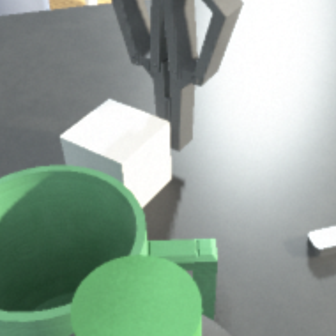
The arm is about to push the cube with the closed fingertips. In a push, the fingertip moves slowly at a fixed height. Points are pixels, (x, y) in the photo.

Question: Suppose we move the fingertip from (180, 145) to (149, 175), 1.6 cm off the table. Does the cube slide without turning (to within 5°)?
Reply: No
